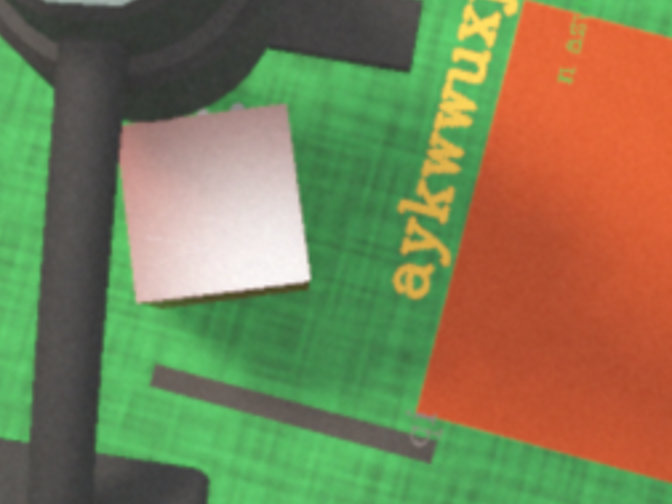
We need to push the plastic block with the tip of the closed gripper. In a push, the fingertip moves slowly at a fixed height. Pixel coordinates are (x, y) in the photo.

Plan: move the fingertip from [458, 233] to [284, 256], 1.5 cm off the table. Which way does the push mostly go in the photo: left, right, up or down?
left

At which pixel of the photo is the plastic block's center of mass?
[219, 213]

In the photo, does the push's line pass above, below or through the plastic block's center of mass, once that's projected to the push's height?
Below it

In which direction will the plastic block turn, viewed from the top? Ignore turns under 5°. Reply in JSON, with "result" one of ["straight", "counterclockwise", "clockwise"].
{"result": "clockwise"}
